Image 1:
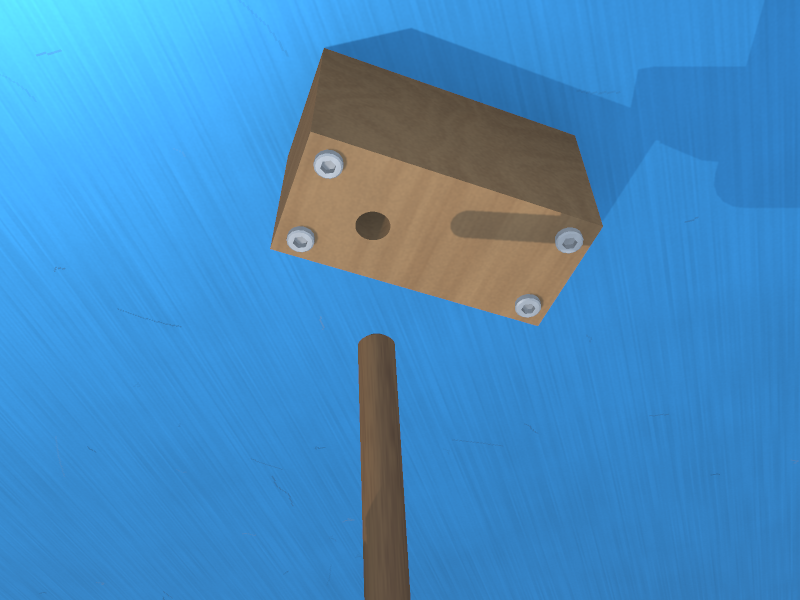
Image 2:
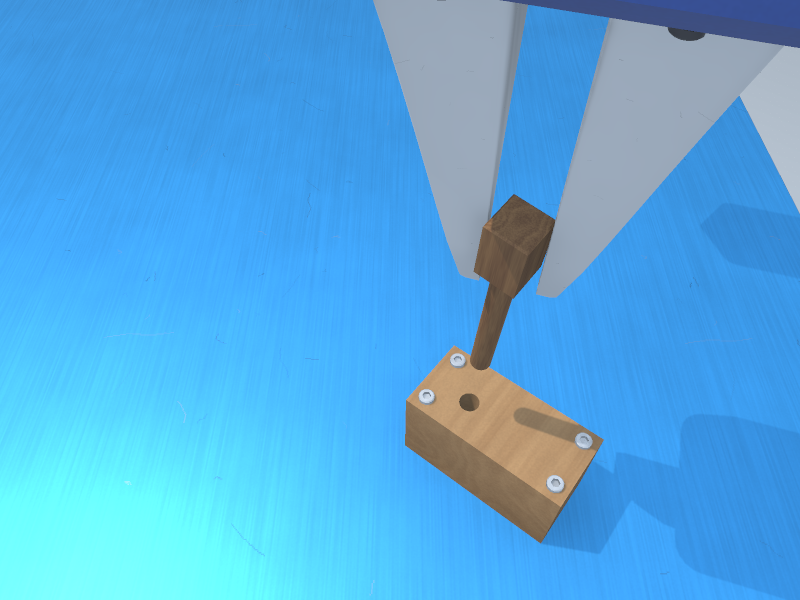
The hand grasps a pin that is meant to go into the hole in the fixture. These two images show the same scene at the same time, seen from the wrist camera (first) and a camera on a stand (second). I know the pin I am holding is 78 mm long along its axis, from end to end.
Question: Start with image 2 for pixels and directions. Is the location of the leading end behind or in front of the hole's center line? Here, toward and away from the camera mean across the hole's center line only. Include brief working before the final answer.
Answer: Image 2: leading end at [480, 361], hole at [469, 402]
Image 1: leading end at [376, 342], hole at [372, 226]
Let g be the gap along the axis, d the offset away from image 2's camera, and s the offset to the right in image 2
s ≈ 1.1 mm
In image 2 it looks 13.7 mm out along the axis: 0.49 g + 0.87 d = 13.7
In image 1 it looks 21.7 mm out along the axis: 0.59 g - 0.8 d - 0.11 s = 21.7
Solving: g = 33.1 mm, d = -2.9 mm
Answer: in front
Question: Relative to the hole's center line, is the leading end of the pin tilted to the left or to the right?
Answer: left
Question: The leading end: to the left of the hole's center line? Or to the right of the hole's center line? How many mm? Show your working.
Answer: Leading end at [480, 361], hole at [469, 402]
Gap along the axis ≈ 33.2 mm
Pushed straight in, it lands at [471, 409]
Its miss has a component of 3.1 px to the right
Scale that way ≈ 2.72 px/mm
Offset = 3.1 / 2.72 = 1.1 mm
Answer: right, 1.1 mm
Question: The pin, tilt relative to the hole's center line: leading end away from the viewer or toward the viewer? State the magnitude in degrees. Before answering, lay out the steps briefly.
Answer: If it were straight, the pin would be seen about 33° from end-on
It's seen about 25° from end-on
Its back end leans 33 - 25 = 8° toward the viewer, so its leading end points away from the viewer
Answer: away, 8 deg
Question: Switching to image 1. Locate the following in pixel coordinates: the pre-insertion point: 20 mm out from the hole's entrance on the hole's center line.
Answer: [370, 285]
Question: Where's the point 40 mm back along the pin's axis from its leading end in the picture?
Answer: [384, 542]
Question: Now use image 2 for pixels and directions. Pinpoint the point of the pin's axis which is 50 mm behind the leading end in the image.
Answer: [502, 285]
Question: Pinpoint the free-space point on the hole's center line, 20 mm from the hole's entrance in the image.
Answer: [474, 374]
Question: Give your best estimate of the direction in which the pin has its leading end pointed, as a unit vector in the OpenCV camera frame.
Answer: [-0.01, 0.48, 0.88]
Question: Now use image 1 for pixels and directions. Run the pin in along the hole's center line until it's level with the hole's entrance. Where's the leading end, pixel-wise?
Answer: [379, 236]
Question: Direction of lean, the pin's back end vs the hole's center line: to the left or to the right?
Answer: right
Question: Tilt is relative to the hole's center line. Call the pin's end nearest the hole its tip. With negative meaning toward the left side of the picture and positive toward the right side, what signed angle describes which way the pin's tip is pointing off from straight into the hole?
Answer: -3°
